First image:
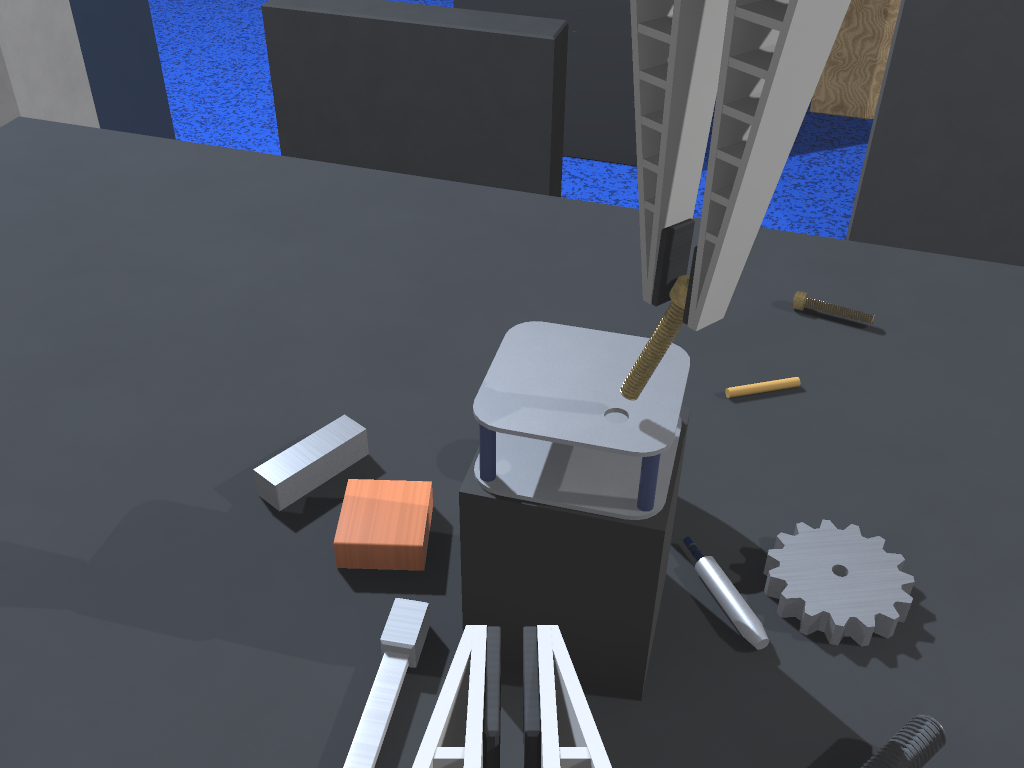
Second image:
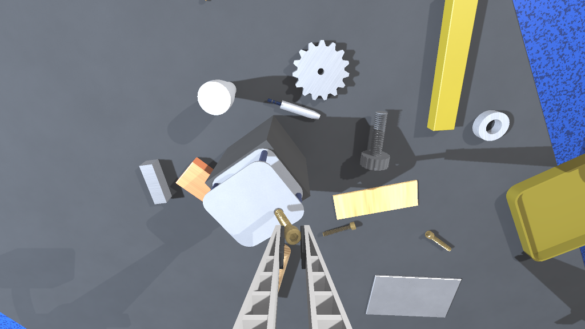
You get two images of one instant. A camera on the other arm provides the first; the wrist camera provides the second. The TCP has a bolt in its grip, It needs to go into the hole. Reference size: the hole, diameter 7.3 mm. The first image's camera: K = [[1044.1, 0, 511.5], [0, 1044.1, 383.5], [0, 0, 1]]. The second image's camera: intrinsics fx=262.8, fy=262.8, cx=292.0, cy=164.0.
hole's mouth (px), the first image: x=616, y=415
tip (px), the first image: x=628, y=393
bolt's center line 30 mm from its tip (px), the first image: x=675, y=315
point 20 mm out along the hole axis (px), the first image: x=621, y=360
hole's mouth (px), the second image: x=278, y=212
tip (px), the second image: x=278, y=213
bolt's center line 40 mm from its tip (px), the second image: x=293, y=236
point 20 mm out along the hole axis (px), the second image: x=277, y=229
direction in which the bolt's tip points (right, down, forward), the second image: [-0.26, -0.15, 0.95]
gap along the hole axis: 7 mm
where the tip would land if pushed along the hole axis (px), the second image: x=279, y=207
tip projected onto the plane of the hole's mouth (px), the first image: x=626, y=411

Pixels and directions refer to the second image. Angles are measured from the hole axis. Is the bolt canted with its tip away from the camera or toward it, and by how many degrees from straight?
Tip away from the camera, 16°

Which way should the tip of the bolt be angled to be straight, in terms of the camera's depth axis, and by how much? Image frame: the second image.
Toward the camera, 16°

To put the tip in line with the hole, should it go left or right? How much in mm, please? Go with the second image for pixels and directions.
0 mm

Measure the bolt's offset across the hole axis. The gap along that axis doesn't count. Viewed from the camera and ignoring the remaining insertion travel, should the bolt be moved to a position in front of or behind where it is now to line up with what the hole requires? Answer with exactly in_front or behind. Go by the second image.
behind

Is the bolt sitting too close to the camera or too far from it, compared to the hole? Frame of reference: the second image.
Too close

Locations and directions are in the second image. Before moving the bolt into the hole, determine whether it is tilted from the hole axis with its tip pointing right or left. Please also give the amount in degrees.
left, 13°

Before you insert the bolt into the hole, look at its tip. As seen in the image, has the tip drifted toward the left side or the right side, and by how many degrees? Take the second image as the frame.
The left side, 13 degrees
